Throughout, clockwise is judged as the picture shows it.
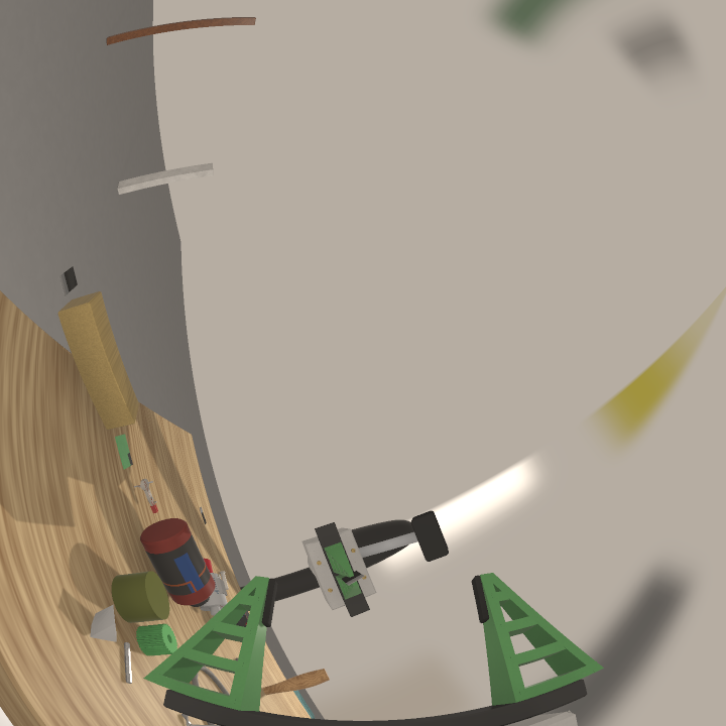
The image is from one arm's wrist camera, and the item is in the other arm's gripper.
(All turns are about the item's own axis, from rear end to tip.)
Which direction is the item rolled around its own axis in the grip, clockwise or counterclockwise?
Counterclockwise
